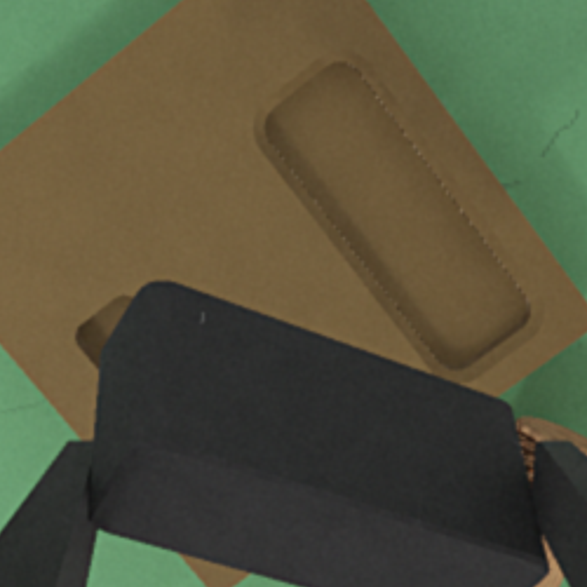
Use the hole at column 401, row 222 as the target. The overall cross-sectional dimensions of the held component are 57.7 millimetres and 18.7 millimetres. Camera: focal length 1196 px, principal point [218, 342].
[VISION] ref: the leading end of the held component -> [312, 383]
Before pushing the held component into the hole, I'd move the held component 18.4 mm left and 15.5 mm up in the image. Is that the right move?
No. That move goes the wrong way. Swing the held component's rear end 32 deg up in the image, pivoting on its leading end. Roll it 25 deg clockwise, as seen from its rear end. Shift the held component 18.4 mm right and 15.5 mm up in the image. Then push it straight in.

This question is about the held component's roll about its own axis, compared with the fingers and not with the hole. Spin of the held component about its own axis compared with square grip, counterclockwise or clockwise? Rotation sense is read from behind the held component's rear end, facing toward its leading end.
clockwise

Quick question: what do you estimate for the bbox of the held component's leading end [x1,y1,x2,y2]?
[98, 274, 516, 474]

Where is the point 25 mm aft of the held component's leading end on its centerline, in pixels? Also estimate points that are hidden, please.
[324, 532]

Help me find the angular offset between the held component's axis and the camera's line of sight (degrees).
48 deg

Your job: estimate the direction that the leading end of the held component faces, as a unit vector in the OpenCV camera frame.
[-0.01, -0.72, 0.70]

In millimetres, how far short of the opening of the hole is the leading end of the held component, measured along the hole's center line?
Unclear from nearly end-on: about 38 to 60 mm. A side view would help.

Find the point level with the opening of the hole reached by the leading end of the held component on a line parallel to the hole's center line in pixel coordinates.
[294, 308]

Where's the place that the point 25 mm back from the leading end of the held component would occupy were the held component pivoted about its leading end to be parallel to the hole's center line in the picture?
[325, 440]

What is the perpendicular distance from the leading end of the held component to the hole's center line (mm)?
24.0 mm
